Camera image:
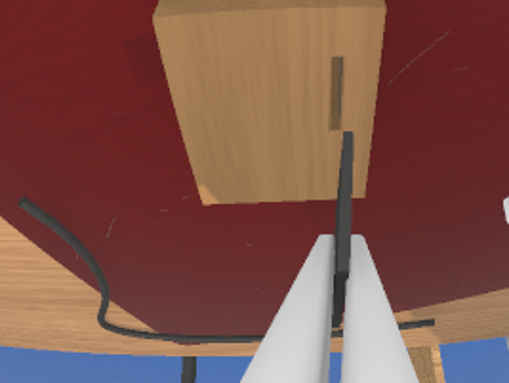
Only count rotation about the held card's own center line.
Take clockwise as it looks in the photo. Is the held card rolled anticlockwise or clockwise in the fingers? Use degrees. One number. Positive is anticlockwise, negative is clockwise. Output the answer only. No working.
-6
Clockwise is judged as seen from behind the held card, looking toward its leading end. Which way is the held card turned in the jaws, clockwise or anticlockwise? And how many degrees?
Clockwise, 6°
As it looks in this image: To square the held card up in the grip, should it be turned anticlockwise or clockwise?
Anticlockwise
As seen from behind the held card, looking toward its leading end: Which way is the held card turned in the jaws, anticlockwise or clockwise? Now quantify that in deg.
Clockwise, 6°
